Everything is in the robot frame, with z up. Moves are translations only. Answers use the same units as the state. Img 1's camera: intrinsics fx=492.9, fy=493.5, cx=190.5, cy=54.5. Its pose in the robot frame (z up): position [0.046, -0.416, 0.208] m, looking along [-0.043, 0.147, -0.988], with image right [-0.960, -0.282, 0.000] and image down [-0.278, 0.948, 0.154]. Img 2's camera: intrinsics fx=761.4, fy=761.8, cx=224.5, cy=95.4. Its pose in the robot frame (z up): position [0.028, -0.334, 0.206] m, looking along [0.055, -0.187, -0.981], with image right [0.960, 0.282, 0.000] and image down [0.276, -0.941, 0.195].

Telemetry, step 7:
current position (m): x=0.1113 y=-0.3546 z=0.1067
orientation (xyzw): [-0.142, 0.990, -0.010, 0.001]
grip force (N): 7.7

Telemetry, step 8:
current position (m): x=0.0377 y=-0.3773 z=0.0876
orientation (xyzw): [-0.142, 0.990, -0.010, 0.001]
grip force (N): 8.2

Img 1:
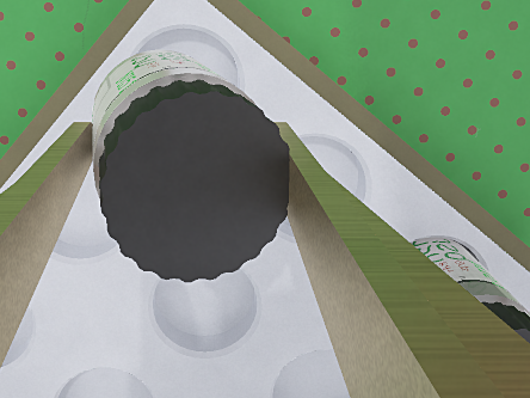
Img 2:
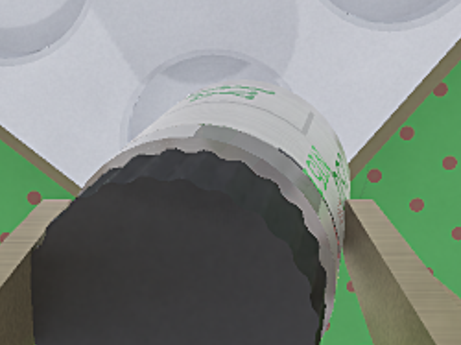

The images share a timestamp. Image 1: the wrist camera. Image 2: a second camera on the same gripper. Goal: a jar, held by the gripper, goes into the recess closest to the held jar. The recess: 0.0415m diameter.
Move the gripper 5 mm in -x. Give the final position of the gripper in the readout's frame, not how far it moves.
x=0.0327 y=-0.3773 z=0.0876
